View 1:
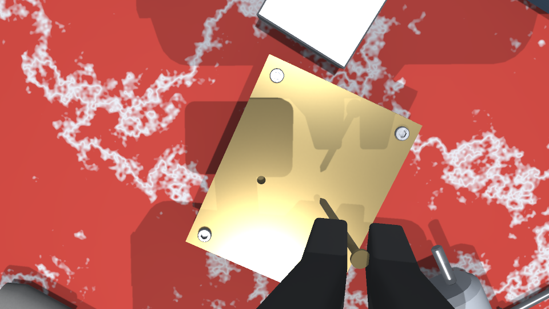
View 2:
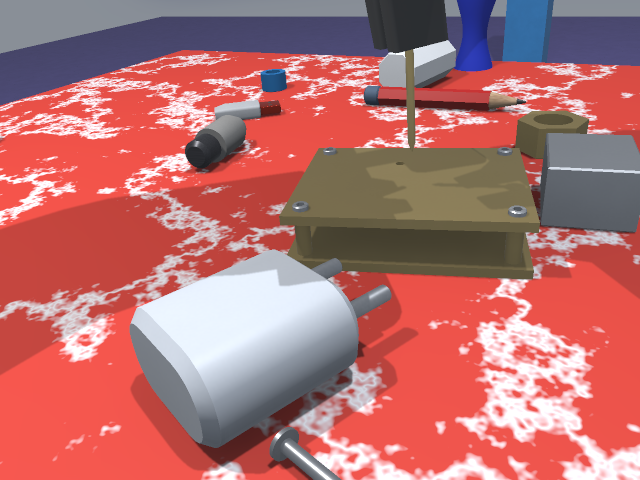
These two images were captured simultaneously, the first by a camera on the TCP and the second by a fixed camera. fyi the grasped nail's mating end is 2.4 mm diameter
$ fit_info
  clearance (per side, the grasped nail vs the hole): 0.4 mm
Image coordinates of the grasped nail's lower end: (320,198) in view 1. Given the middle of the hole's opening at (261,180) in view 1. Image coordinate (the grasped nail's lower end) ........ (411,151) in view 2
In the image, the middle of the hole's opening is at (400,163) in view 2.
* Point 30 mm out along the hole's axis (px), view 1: (257,202)
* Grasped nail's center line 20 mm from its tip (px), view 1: (335,221)
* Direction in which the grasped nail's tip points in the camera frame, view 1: [-0.15, -0.27, 0.95]
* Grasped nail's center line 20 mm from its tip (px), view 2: (410,92)
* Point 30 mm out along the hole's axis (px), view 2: (399,79)
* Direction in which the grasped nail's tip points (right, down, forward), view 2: [0.12, 0.77, 0.62]
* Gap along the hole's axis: 11.9 mm
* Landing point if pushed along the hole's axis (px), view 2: (411,186)
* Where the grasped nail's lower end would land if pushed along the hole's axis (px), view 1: (318,189)
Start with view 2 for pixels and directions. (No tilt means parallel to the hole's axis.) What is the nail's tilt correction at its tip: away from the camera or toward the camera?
The tip needs 10.3° toward the camera.
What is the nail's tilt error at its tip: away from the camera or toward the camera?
The tip is off by 10.3° away from the camera.
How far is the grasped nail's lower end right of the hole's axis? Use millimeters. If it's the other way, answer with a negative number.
3.9
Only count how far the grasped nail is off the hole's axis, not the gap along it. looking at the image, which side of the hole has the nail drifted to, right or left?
right
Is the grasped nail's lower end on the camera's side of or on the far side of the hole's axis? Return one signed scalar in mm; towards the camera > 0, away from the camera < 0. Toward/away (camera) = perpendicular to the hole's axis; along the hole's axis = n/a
20.6
